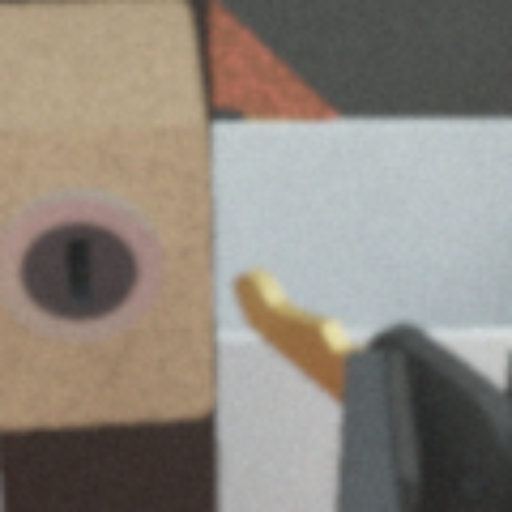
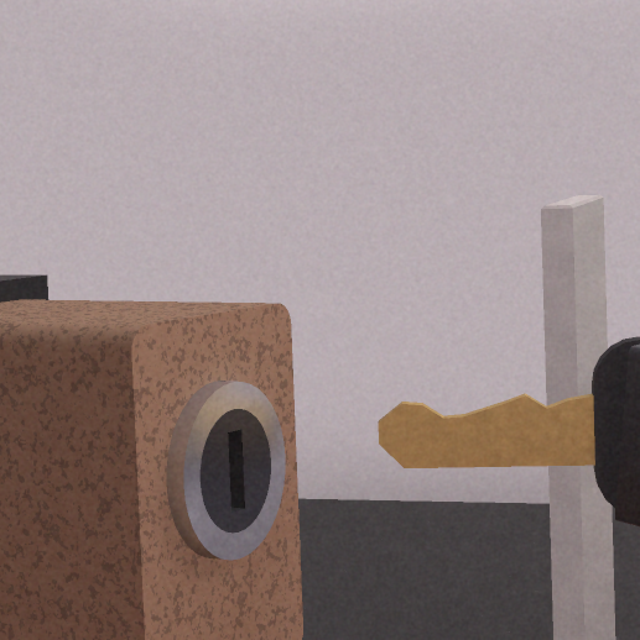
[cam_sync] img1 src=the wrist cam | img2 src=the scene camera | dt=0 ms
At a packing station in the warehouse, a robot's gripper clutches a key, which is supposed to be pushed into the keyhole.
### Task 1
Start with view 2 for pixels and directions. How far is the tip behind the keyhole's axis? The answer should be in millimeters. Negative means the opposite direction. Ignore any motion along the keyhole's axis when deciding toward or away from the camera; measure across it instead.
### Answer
19
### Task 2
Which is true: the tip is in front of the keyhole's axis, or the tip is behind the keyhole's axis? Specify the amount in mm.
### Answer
19 mm behind
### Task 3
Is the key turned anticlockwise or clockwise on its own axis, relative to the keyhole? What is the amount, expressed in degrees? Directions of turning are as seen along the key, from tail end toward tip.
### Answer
1° anticlockwise
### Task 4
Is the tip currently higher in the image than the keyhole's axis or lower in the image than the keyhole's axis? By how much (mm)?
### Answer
6 mm higher
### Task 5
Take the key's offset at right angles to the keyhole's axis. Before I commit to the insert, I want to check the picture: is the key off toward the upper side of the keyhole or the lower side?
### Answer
It's off toward the upper side in the picture.
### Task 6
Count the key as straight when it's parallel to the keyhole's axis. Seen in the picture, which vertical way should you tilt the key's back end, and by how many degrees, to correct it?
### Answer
Down, 5°
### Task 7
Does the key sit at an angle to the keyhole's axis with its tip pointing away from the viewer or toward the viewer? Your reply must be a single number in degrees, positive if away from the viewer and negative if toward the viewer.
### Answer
-29
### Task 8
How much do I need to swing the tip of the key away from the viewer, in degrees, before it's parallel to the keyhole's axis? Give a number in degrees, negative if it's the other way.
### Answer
29
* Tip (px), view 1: (240, 283)
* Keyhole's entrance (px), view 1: (79, 272)
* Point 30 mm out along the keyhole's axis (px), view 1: (74, 421)
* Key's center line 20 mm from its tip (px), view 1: (340, 364)
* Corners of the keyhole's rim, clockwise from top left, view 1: (65, 240), (88, 239), (92, 303), (70, 304)
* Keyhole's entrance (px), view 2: (236, 470)
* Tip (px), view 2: (378, 432)
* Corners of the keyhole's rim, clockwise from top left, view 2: (227, 432), (241, 429), (244, 508), (231, 512)
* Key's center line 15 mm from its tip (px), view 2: (502, 429)
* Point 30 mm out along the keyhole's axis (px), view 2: (462, 488)
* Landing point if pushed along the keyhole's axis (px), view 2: (323, 429)
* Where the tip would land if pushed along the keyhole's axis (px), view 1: (235, 249)
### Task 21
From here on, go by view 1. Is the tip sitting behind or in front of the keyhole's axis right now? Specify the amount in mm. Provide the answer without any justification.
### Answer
2 mm in front
